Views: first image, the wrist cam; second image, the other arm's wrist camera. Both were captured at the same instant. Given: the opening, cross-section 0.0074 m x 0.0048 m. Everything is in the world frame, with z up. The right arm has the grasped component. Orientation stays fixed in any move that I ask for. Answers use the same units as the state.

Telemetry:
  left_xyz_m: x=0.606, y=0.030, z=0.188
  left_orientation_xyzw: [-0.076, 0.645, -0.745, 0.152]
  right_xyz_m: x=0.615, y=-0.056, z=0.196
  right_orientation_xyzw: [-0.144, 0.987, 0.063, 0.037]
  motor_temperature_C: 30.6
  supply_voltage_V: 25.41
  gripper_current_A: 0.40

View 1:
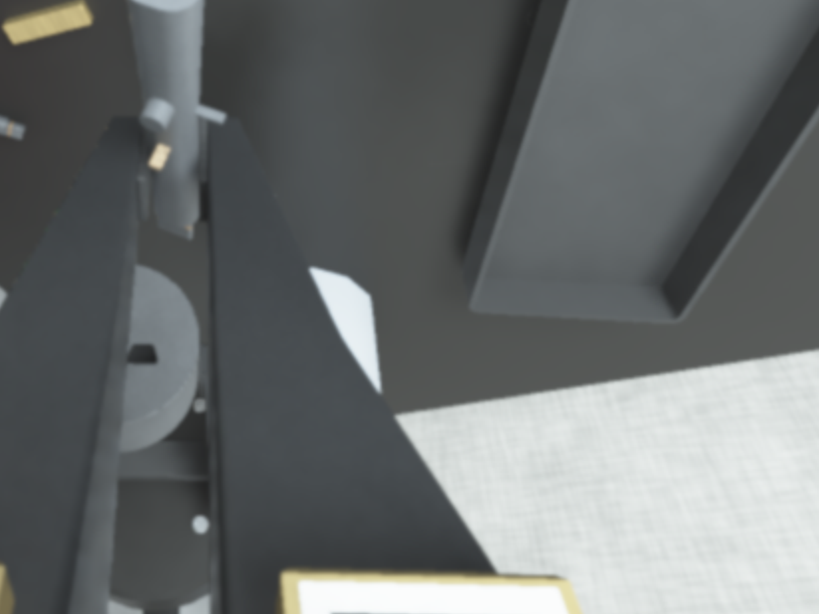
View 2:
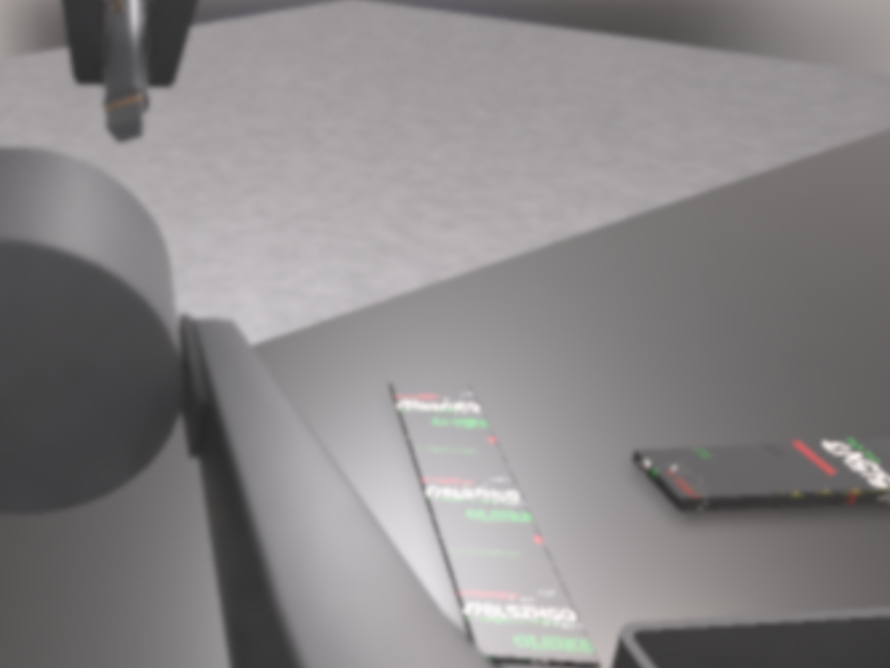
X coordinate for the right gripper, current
0.615 m
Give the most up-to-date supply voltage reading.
25.41 V
